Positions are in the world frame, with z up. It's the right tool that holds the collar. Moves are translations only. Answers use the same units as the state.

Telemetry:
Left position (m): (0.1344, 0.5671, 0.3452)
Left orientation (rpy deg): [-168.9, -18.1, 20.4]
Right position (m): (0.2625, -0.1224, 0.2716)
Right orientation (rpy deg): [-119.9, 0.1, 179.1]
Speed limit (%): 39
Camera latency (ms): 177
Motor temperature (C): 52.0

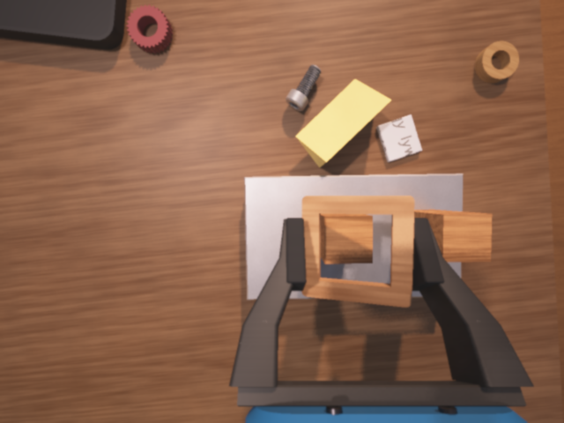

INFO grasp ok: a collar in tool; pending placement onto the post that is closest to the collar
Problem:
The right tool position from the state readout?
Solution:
(0.2625, -0.1224, 0.2716)
